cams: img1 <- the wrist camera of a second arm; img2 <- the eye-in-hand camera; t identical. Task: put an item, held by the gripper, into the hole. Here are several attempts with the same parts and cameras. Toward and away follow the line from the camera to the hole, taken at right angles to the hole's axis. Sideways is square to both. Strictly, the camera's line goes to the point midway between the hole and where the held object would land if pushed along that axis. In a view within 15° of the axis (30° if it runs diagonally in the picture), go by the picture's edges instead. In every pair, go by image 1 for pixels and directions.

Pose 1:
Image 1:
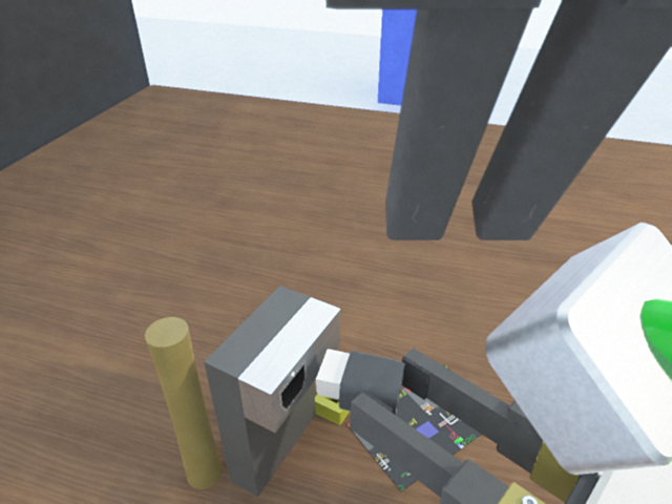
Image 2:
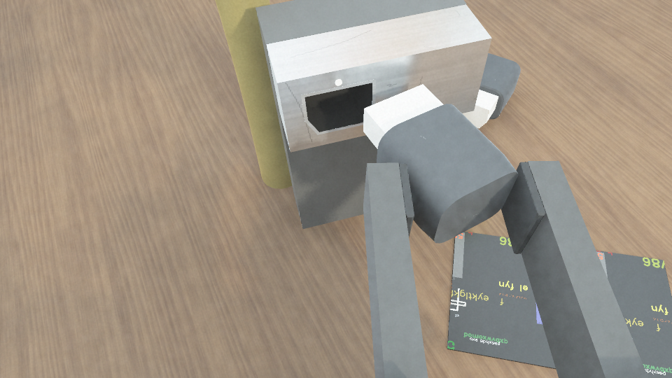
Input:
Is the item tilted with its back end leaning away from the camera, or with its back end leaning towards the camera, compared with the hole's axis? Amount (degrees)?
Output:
away, 9°

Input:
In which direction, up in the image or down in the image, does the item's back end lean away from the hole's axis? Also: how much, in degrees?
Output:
up, 11°

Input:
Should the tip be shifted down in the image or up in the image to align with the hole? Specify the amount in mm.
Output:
down, 11.6 mm

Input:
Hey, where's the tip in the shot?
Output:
[321, 373]

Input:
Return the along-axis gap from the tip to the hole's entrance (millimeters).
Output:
7.6 mm

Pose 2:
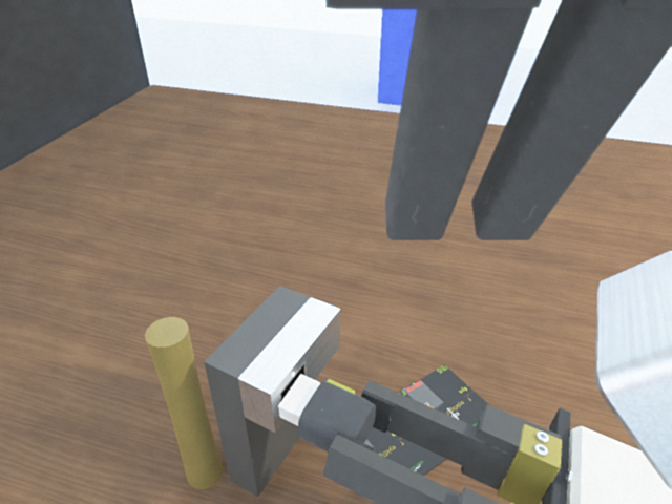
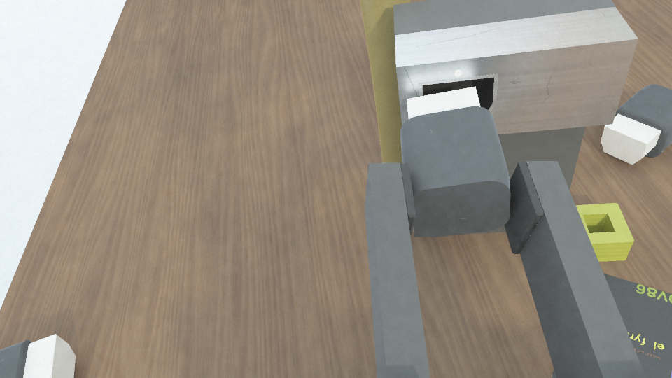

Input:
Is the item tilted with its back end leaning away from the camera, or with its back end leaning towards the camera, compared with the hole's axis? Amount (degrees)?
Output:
away, 2°

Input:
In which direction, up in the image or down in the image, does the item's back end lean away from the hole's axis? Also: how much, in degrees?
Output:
0°

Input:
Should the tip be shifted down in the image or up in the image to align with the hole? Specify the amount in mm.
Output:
up, 4.7 mm

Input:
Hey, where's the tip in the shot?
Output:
[290, 398]

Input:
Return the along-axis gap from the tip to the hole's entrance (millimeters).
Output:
1.2 mm

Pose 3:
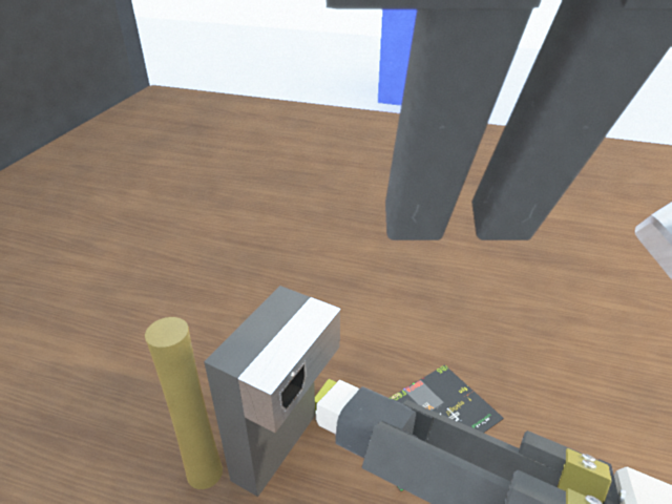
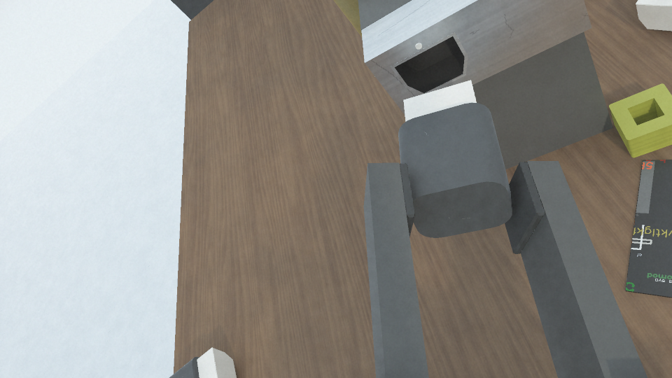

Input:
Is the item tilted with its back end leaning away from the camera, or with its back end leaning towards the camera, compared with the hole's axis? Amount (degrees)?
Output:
towards, 3°

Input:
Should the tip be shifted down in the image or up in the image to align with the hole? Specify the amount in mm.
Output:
down, 0.1 mm

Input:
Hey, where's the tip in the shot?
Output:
[327, 404]

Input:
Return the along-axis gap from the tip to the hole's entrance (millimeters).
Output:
18.6 mm

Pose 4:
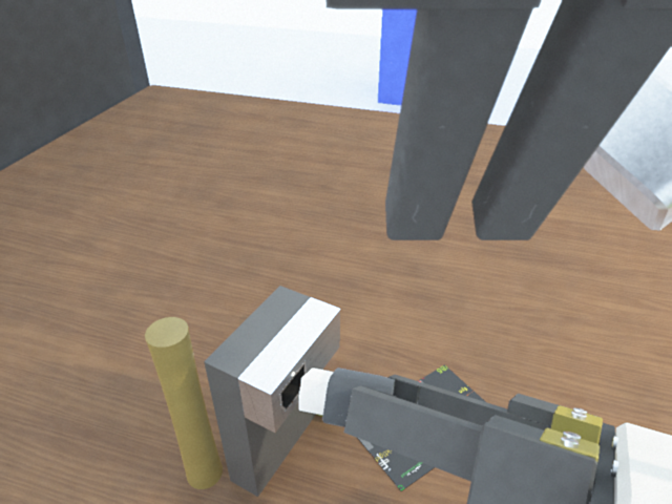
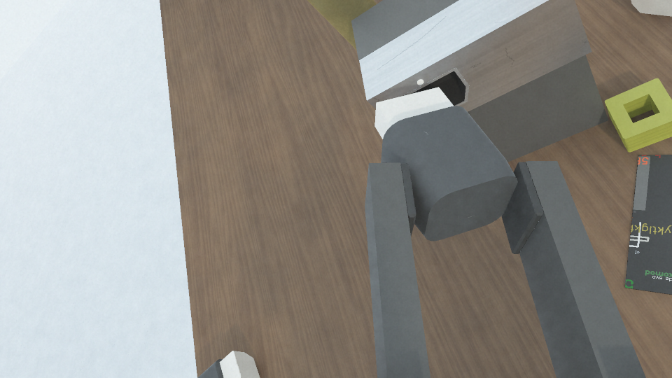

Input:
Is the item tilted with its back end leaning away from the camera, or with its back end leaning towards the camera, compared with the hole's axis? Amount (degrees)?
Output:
away, 9°

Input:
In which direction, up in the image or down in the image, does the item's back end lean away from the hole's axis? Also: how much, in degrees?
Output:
up, 13°

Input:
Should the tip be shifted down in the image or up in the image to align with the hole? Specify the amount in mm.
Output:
down, 1.8 mm

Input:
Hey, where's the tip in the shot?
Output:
[304, 389]

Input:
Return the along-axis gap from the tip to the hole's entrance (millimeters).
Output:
10.6 mm
